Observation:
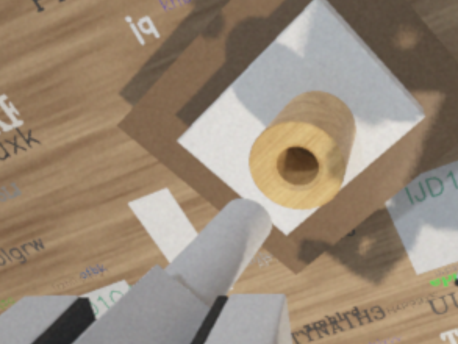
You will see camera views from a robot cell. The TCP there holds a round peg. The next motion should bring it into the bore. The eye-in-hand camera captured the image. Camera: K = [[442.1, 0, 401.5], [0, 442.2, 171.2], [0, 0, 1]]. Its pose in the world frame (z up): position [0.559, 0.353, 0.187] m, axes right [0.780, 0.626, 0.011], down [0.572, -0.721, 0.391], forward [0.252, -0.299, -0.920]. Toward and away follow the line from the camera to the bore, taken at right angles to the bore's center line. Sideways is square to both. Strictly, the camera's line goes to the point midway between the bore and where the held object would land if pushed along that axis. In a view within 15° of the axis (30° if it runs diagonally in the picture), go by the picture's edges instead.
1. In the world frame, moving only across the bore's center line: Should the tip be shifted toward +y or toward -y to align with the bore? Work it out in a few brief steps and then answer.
Move to the right ≈ 3.8 mm, along [0.99, 0.11, 0.00]
Move away from the viewer ≈ -4.0 mm, along [0.11, -0.99, 0.00]
y: 3.8 × 0.11 + -4.0 × -0.99 = 4.4 mm
Final answer: +y
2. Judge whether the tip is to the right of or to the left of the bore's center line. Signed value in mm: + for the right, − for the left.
-3.8
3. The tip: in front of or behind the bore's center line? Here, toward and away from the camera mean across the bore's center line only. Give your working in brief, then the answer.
Tip at (249, 217), bore at (296, 167)
Gap along the axis ≈ 26.6 mm
Pushed straight in, it lands at (278, 172)
Its miss has a component of 12.7 px away from the viewer
Scale that way ≈ 3.17 px/mm
Offset = 12.7 / 3.17 = 4.0 mm
Final answer: Behind
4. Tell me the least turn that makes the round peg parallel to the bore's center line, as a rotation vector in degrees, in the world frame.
[-4, 4, 0]
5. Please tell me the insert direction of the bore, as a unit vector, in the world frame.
[0.00, 0.00, -1.00]
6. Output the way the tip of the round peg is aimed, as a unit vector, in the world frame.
[0.08, 0.06, -1.00]
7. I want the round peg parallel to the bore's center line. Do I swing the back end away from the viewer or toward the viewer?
Toward
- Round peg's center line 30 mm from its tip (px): (177, 305)
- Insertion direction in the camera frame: [-0.01, -0.39, 0.92]
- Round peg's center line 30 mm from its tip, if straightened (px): (194, 305)
